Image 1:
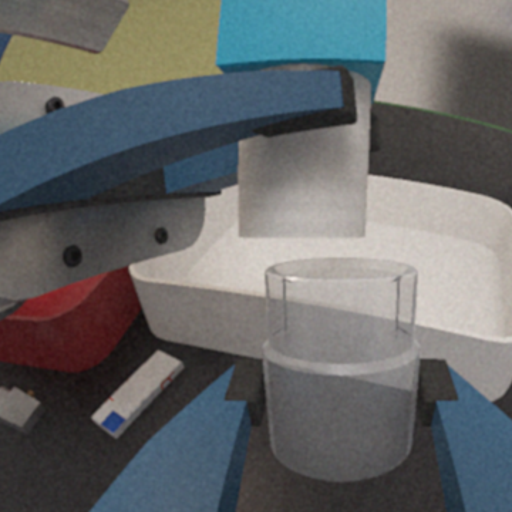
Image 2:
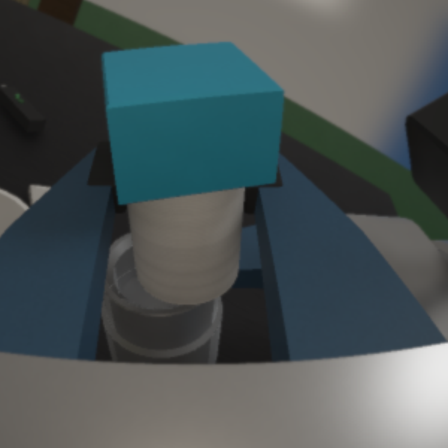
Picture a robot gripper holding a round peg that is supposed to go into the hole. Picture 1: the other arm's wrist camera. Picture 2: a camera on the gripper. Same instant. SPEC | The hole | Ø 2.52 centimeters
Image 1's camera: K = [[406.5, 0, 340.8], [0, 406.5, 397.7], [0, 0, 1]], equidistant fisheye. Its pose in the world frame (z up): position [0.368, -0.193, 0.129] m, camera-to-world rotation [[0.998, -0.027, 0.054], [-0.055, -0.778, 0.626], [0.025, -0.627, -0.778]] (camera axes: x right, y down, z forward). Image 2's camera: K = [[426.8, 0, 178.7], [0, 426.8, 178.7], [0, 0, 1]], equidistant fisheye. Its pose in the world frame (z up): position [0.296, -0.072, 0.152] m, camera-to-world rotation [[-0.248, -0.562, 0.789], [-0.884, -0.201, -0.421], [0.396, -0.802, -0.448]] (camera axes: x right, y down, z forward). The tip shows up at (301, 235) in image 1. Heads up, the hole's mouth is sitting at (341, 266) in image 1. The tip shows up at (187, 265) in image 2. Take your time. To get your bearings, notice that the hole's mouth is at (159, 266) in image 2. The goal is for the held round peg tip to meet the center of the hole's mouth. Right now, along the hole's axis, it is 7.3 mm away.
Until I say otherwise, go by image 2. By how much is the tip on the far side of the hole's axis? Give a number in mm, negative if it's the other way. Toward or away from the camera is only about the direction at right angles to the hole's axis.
-6.7
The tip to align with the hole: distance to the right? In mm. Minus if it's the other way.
-7.0
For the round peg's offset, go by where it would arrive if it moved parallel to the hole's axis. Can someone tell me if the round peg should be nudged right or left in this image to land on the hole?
It should be nudged left.
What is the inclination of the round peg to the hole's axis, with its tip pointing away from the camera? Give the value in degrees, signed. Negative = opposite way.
-1
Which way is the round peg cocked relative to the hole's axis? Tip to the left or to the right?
Right
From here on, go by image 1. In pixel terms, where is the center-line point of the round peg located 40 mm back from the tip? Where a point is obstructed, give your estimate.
(307, 47)
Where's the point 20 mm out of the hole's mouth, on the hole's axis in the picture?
(341, 173)
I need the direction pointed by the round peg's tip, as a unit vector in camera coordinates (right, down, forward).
[-0.03, 0.90, 0.43]
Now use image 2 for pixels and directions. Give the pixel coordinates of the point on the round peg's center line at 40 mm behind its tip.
(182, 115)
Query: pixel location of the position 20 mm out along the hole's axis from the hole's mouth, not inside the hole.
(156, 208)
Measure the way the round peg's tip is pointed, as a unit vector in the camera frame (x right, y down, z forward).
[0.03, 0.83, 0.56]
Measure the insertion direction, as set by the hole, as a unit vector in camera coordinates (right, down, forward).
[0.00, 0.81, 0.58]
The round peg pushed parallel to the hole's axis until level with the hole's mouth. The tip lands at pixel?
(187, 284)
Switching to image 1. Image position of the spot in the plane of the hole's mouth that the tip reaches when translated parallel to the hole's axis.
(302, 270)
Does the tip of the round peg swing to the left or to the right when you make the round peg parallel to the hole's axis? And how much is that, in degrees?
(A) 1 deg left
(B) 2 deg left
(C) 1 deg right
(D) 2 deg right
D
